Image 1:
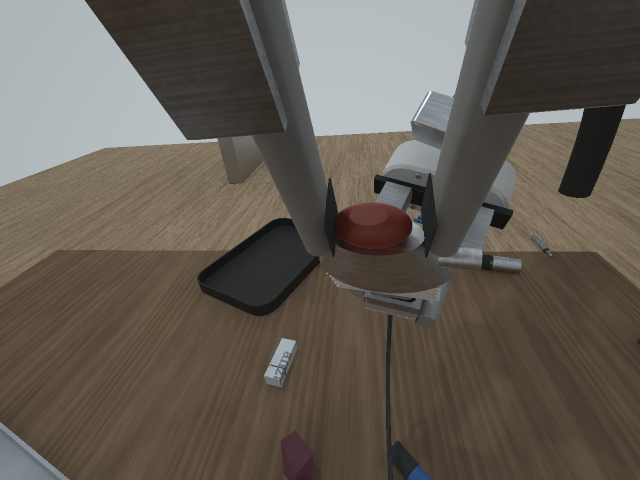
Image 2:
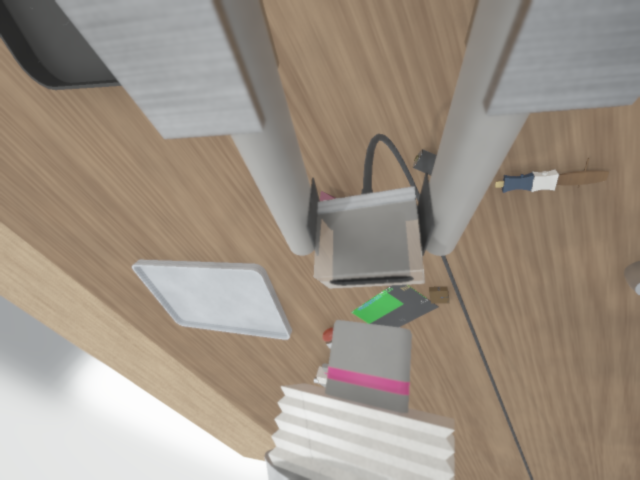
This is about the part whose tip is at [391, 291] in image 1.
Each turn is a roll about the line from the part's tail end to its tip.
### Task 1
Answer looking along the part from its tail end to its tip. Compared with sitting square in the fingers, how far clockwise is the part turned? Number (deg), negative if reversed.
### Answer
9

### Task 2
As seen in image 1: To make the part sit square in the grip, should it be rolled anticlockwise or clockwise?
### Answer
Anticlockwise

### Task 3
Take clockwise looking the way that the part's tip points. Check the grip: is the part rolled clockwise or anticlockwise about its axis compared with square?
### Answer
Clockwise

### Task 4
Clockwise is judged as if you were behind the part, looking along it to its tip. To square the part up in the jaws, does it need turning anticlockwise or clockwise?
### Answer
Anticlockwise
